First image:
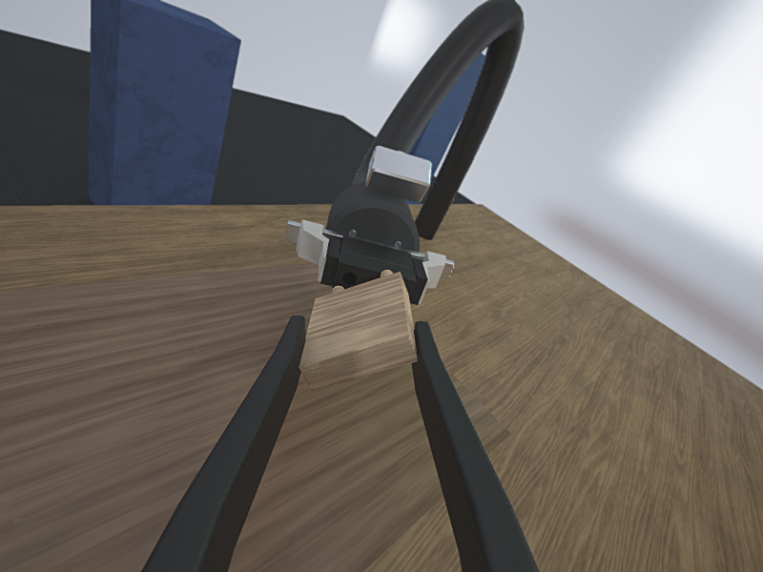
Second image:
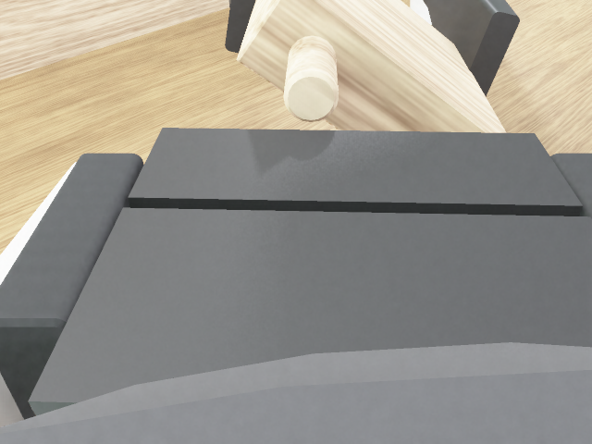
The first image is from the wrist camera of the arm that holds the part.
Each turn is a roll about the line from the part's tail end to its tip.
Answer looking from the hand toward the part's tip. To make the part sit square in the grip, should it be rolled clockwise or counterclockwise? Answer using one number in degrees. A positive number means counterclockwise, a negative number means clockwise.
-24
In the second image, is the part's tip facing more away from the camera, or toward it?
Toward
